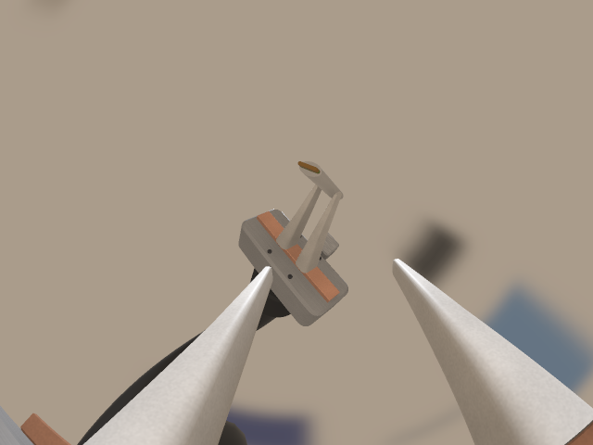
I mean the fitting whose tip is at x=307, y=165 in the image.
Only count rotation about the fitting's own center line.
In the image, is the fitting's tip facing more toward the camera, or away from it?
Toward
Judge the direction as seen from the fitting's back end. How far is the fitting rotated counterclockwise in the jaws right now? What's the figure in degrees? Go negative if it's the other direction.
-19
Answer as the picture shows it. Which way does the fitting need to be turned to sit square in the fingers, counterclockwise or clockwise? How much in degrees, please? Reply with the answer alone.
19 degrees clockwise
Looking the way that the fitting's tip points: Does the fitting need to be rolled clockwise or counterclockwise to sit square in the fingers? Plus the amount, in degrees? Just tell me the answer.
19 degrees counterclockwise
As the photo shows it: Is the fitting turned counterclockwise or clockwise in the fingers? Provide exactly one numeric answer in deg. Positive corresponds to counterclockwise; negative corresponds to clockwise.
19
